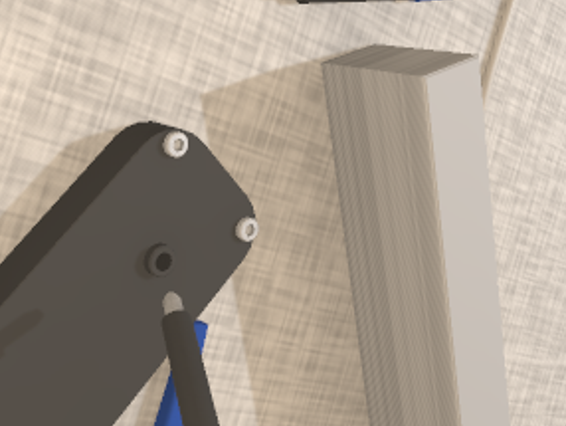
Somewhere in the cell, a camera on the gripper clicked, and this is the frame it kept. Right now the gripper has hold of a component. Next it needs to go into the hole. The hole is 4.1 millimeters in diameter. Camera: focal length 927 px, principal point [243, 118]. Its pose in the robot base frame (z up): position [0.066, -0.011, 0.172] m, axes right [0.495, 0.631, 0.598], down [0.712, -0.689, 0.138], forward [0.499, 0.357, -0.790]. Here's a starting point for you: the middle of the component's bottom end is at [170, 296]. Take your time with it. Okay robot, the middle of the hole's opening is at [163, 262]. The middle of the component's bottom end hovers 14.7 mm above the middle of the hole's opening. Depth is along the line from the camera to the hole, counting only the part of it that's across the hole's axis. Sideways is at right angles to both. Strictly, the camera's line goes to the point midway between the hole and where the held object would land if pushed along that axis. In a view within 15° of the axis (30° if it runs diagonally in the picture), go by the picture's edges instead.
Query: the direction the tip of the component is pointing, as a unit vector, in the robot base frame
[-0.10, 0.52, -0.85]
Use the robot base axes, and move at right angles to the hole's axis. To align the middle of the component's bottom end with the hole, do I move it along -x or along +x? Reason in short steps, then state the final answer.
Move toward the bottom of the picture ≈ -5.5 mm, along [0.31, -0.95, 0.00]
Move to the far side ≈ 5.4 mm, along [0.95, 0.31, 0.00]
x: -5.5 × 0.31 + 5.4 × 0.95 = 3.4 mm
Answer: +x
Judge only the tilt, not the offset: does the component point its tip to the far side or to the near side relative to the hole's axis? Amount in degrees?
Far side, 5°
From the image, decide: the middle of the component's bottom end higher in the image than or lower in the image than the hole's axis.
Lower
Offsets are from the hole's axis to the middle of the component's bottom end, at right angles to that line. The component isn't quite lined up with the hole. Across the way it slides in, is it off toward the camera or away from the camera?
toward
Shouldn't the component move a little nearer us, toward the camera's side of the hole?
No
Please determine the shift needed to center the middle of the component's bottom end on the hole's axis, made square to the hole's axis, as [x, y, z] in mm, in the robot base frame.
[3.4, 6.9, 0.0]
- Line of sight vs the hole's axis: 36°
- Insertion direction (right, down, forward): [-0.60, -0.14, 0.79]
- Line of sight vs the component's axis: 45°
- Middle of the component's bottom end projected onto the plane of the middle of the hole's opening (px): [133, 275]
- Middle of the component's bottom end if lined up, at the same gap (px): [201, 280]
